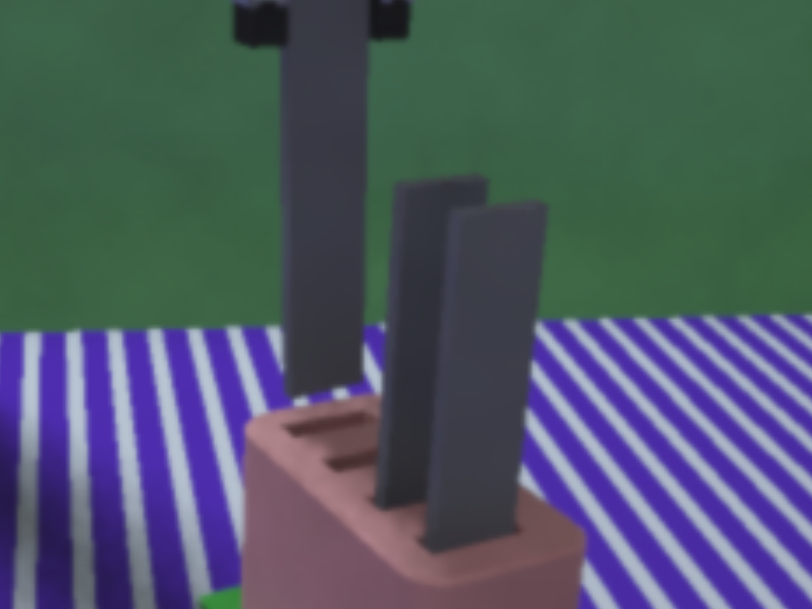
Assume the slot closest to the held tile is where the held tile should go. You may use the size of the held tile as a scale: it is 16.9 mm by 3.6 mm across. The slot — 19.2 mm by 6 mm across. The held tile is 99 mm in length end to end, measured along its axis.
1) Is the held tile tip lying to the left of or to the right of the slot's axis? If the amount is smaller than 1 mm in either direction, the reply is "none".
left

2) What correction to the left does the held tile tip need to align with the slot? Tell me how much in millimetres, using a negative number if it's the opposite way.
-2

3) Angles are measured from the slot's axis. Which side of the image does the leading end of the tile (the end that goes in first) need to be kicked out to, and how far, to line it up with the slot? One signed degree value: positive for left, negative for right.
2°
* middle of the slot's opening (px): (330, 422)
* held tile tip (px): (323, 388)
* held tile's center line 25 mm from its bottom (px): (323, 272)
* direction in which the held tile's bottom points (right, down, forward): [-0.01, 0.91, 0.42]
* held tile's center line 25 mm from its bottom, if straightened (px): (328, 271)
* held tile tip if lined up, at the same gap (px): (331, 392)
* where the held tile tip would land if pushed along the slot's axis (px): (322, 419)
